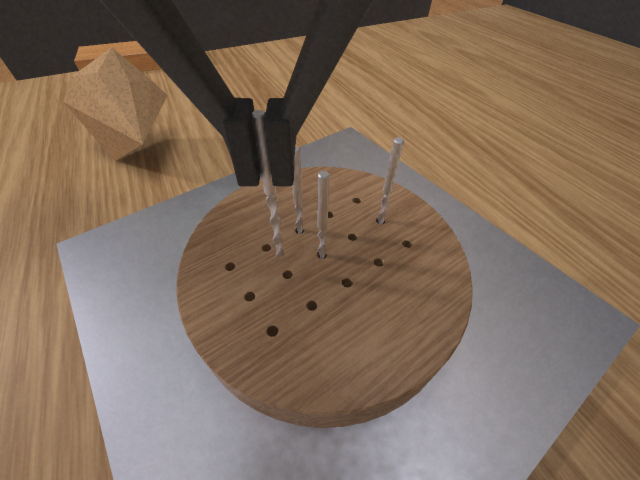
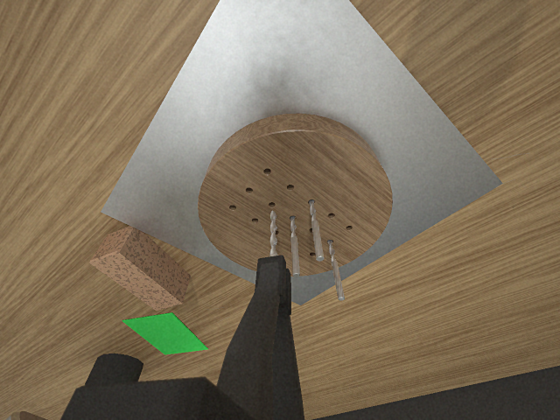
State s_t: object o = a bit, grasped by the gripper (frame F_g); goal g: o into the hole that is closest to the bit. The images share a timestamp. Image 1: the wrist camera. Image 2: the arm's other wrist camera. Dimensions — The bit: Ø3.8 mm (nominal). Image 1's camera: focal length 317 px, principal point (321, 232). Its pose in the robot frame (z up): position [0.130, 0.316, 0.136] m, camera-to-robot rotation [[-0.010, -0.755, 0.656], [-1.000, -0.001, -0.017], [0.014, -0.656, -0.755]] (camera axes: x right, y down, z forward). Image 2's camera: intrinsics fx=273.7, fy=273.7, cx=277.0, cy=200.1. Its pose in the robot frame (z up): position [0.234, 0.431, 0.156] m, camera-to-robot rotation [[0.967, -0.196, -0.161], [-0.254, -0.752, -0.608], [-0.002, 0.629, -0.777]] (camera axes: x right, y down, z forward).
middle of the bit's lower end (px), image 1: (279, 255)
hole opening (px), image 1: (287, 274)
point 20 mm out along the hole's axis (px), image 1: (284, 243)
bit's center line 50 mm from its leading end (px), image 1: (262, 141)
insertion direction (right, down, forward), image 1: [-0.01, 0.66, 0.75]
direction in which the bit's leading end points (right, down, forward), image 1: [0.00, 0.67, 0.74]
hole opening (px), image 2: (271, 205)
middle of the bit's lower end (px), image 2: (273, 212)
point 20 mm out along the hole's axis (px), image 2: (271, 228)
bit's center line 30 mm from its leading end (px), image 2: (273, 252)
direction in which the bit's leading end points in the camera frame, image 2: [-0.01, -0.62, 0.79]
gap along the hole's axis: 10.3 mm
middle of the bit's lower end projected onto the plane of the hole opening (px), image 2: (273, 201)
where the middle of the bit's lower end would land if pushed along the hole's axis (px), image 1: (282, 270)
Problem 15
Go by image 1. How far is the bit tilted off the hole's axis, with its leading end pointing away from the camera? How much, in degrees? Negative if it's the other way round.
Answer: -1
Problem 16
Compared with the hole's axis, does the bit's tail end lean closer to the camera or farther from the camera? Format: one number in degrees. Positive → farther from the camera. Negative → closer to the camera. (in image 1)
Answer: 1
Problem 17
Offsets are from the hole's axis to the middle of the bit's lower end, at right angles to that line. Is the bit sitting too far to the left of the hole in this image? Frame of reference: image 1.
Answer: Yes
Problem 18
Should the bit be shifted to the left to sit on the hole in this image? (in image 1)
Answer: No
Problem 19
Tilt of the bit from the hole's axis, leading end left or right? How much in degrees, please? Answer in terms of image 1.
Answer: 0°
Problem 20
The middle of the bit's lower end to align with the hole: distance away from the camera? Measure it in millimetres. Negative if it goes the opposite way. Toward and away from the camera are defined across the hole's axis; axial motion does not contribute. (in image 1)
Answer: -2.3
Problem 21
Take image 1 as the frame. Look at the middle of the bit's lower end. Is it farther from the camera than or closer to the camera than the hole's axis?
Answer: farther
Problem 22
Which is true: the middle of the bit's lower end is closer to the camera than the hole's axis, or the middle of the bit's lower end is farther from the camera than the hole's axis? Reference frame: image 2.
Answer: closer
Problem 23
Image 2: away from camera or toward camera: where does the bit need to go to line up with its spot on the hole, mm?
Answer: away from camera, 2.9 mm
